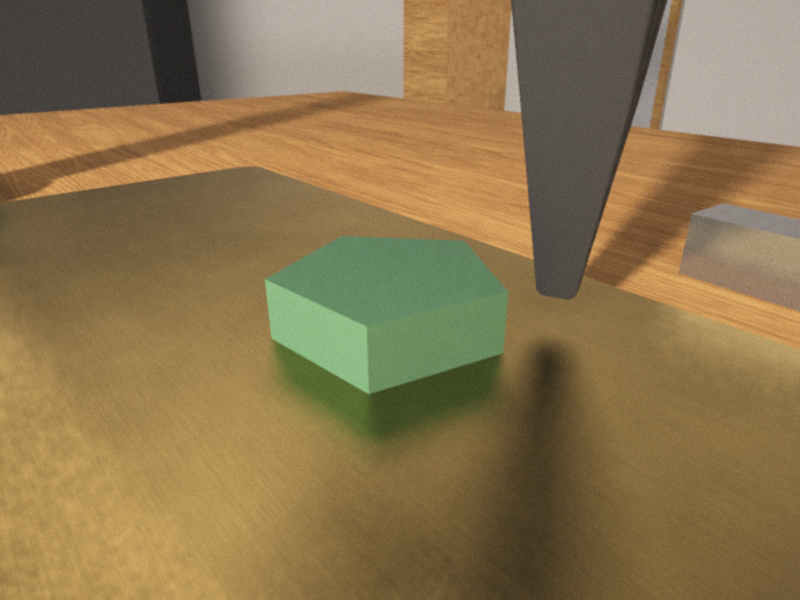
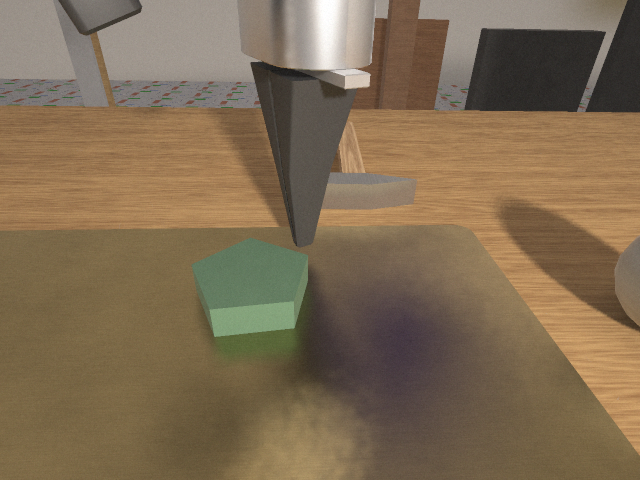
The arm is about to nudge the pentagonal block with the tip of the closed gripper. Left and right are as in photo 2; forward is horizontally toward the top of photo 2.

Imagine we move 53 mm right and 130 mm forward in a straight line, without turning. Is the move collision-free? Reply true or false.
false
